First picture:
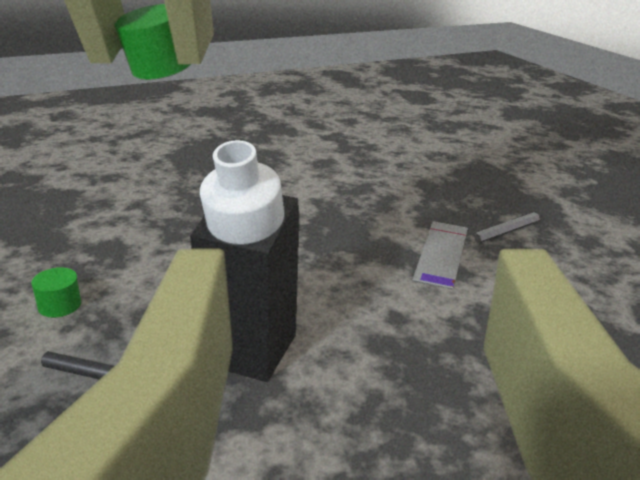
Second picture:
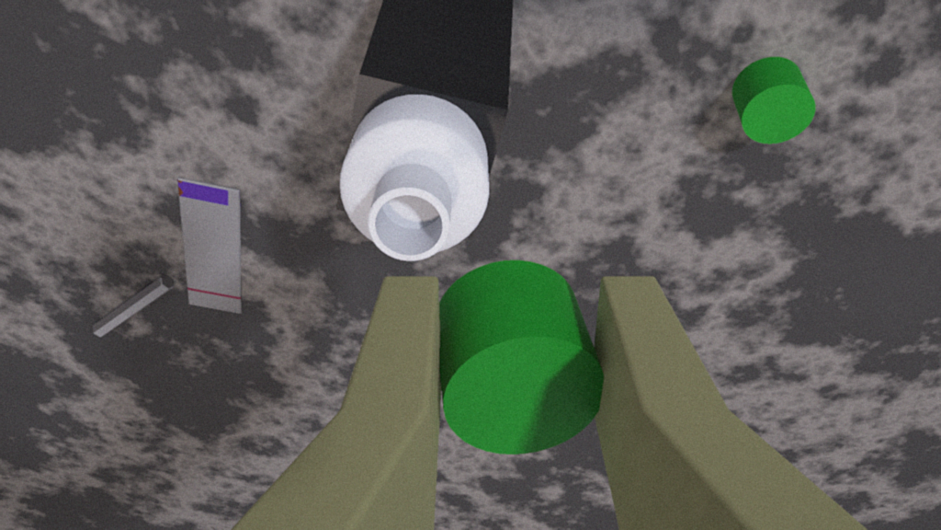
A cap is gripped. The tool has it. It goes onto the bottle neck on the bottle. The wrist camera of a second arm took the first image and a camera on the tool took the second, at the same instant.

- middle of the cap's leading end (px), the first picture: x=163, y=65
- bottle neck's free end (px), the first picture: x=234, y=152
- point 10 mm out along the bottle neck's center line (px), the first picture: x=230, y=132
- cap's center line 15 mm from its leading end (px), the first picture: x=150, y=24
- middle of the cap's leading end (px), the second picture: x=506, y=318
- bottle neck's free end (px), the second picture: x=408, y=225
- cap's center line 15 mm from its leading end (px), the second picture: x=521, y=384
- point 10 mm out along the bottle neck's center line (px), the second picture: x=405, y=248
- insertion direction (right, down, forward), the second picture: [0.00, -0.51, 0.86]
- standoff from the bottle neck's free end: 42.9 mm
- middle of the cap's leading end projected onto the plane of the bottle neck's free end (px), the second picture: x=497, y=201
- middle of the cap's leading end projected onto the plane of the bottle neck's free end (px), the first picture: x=186, y=160
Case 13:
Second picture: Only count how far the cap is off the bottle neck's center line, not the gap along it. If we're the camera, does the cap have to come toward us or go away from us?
away from us
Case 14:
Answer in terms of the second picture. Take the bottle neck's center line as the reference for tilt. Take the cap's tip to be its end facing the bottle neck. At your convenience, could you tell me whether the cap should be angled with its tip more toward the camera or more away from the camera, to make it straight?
Away
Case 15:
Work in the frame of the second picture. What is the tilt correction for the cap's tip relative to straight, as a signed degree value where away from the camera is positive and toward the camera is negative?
+5°
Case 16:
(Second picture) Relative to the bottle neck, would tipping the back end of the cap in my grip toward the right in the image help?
No
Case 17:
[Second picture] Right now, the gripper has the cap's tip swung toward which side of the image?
Left
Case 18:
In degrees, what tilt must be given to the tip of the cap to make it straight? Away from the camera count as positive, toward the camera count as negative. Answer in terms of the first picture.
+7°
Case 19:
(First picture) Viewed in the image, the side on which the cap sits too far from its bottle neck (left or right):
Left
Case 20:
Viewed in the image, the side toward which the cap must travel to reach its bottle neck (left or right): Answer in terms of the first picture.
Right
